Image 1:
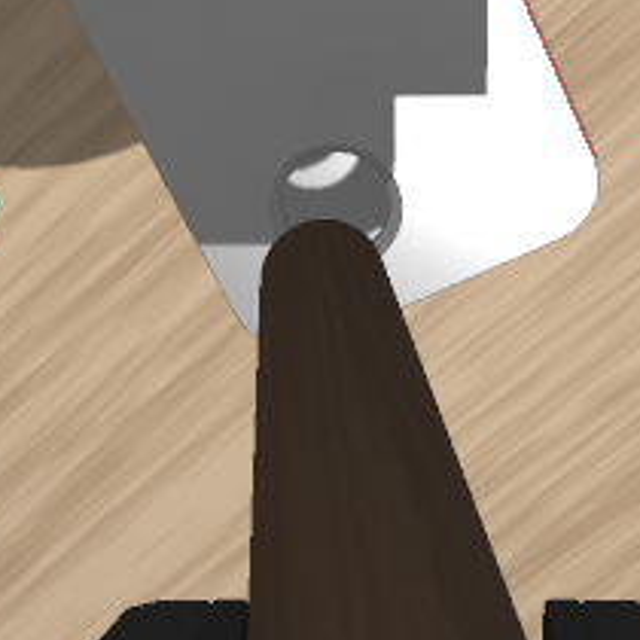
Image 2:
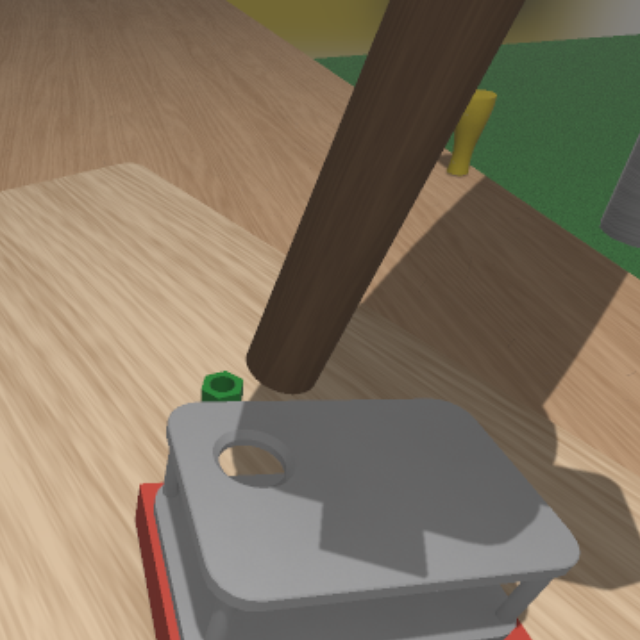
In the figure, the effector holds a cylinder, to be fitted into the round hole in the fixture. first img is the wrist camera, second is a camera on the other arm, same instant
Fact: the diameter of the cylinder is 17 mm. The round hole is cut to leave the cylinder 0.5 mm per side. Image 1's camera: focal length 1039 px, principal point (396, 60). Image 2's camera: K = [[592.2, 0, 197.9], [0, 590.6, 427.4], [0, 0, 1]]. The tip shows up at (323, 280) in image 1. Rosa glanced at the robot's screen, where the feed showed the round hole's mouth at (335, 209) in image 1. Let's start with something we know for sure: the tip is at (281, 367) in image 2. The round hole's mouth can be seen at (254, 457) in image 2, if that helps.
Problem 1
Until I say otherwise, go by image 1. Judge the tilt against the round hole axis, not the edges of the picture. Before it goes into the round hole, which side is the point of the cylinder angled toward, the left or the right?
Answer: It's angled toward the left.
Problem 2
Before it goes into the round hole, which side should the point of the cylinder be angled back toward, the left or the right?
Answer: It should be angled back toward the right.
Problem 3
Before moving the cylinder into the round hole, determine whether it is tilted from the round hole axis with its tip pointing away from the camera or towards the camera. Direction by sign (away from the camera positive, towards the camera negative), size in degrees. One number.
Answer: 7
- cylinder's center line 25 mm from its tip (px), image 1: (334, 346)
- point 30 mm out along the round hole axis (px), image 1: (323, 284)
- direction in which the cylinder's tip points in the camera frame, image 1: [-0.12, -0.09, 0.99]
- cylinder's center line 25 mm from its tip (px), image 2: (324, 277)
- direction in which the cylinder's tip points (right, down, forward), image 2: [-0.23, 0.64, 0.73]
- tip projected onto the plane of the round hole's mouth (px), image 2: (254, 456)
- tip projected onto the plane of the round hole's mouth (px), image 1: (335, 209)
